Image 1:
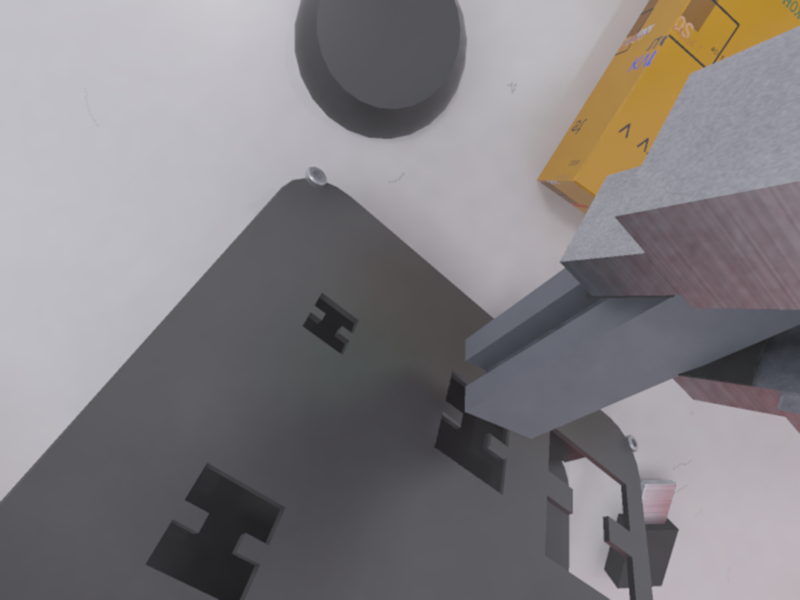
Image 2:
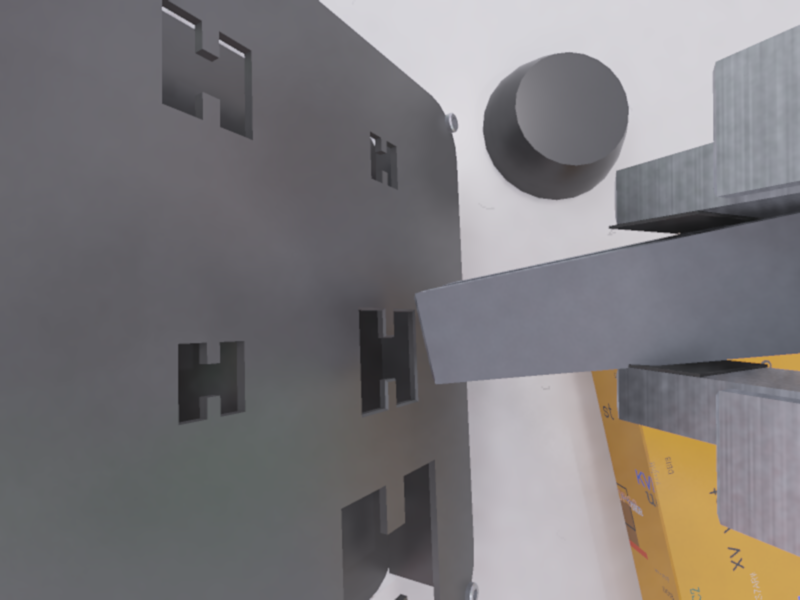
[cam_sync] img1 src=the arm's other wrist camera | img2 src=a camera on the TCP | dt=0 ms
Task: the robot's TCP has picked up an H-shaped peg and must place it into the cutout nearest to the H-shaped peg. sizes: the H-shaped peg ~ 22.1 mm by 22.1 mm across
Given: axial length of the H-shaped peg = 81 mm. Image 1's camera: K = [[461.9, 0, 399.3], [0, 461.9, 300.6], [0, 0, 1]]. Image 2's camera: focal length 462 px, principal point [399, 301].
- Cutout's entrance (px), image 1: [476, 430]
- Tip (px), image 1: [494, 389]
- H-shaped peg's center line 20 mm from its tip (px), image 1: [549, 358]
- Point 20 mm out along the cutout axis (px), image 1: [531, 409]
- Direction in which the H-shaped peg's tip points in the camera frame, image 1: [-0.53, 0.51, 0.68]
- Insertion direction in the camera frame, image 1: [-0.61, 0.45, 0.65]
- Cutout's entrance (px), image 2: [391, 358]
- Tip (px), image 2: [441, 330]
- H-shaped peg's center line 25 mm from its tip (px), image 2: [537, 315]
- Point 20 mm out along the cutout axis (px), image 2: [460, 358]
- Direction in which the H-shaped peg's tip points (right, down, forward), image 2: [-0.83, 0.17, 0.53]
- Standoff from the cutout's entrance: 13 mm
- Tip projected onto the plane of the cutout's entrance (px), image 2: [400, 331]
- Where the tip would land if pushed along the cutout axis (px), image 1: [462, 403]
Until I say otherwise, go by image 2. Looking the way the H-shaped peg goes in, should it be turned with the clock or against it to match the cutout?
With it
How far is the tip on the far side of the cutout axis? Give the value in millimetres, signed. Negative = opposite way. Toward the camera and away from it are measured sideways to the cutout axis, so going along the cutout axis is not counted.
5
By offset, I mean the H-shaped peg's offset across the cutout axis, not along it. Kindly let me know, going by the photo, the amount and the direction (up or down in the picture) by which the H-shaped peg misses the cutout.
Up, 7 mm
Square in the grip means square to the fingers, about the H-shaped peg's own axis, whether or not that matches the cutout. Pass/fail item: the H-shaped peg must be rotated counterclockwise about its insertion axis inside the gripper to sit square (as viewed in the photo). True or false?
False
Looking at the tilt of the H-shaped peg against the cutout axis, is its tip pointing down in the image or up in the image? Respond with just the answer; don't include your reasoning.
Down
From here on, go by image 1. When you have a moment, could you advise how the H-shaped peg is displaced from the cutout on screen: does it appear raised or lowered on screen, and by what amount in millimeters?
Raised, 8 mm
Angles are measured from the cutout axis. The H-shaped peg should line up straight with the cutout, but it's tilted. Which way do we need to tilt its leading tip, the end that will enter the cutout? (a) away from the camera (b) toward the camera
b
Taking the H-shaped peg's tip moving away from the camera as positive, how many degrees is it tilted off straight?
4°
